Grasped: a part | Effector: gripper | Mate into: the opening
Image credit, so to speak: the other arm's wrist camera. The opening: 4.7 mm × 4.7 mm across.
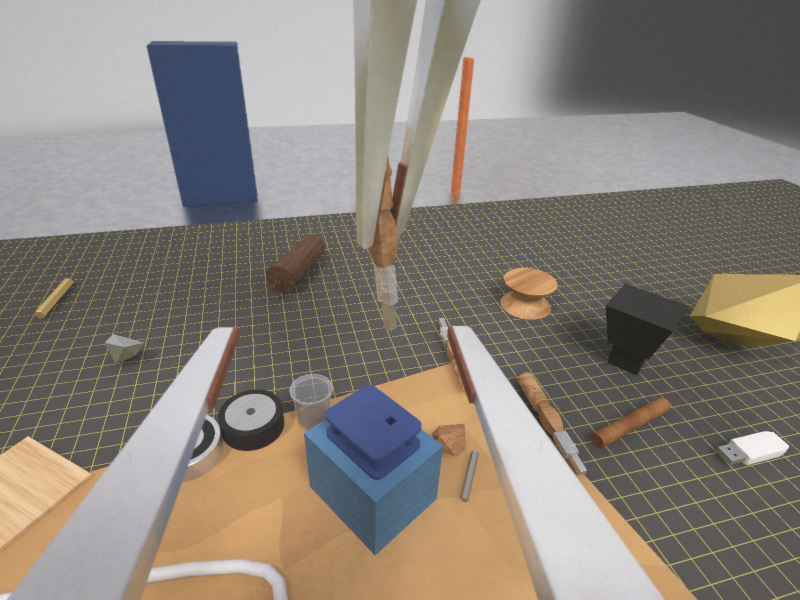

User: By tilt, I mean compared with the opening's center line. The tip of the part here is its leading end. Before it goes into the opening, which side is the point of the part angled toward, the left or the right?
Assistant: It's angled toward the right.
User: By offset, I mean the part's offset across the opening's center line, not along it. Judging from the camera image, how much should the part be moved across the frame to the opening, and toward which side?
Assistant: 1 mm toward the right
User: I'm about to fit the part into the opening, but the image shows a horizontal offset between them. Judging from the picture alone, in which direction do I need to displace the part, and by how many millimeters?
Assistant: Right, 1 mm.
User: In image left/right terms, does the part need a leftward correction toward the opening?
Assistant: No
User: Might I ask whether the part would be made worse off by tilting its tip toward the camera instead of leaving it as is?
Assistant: Yes
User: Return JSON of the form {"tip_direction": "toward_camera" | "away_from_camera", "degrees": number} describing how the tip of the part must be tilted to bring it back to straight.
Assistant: {"tip_direction": "away_from_camera", "degrees": 7.0}
